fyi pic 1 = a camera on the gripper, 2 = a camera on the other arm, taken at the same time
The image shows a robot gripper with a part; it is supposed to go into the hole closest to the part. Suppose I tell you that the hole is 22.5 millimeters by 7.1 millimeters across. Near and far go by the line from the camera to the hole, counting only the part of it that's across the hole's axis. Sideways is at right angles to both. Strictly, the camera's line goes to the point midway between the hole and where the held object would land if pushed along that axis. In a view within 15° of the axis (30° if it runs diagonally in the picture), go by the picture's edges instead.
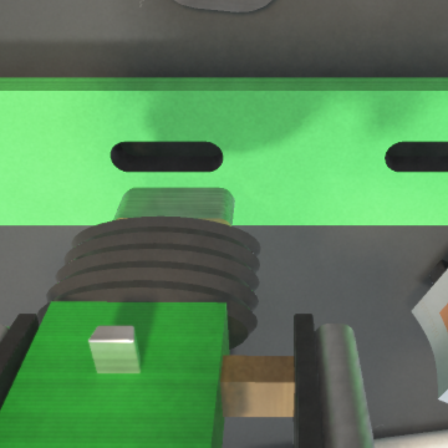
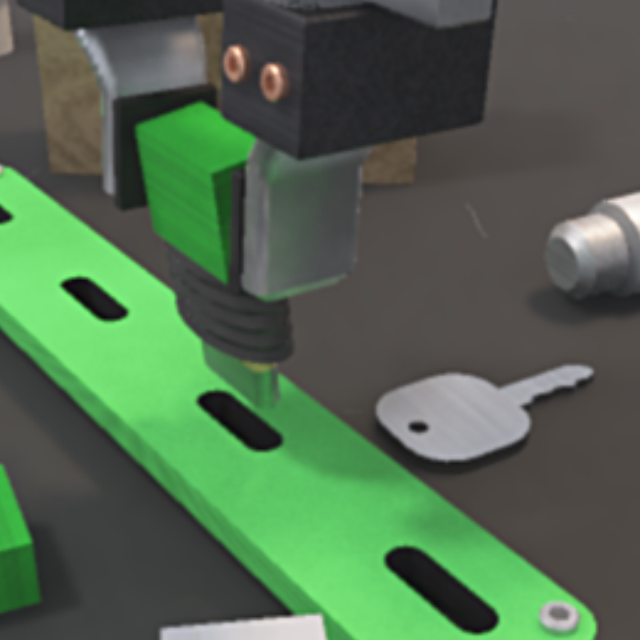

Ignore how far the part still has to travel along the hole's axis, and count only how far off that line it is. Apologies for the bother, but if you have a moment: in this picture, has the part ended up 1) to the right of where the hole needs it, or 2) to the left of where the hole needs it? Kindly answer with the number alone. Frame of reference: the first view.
1

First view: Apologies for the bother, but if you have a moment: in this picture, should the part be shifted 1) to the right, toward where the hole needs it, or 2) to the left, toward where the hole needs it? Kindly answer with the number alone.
2

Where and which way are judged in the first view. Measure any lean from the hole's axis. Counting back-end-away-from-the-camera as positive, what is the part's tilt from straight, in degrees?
5.5 degrees

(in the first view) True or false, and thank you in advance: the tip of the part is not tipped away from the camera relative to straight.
True

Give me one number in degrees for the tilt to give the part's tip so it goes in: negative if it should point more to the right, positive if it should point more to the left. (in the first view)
-2.1°
